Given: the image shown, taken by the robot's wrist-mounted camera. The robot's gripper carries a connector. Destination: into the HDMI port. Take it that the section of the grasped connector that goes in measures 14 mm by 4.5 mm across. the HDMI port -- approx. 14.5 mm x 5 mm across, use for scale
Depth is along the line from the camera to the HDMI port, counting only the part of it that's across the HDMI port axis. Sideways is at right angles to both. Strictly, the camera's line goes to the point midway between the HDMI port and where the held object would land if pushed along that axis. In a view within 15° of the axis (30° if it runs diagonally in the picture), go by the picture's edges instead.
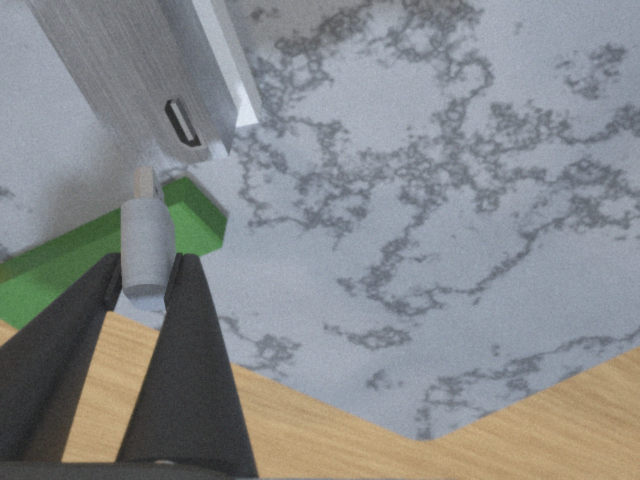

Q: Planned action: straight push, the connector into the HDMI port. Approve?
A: No. Swing the connector's tail end 17° left and 17° towards the camera, pivoting on its leading end. Roll it 17° counterclockwise, as seen from its tail end. Shift the connector 3.1 mm right and 4.4 mm towards the camera. Then slide it straight in.
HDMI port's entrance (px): [181, 124]
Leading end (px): [148, 180]
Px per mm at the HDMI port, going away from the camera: 3.2
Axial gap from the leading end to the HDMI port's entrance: 18.3 mm
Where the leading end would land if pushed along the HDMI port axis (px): [165, 132]
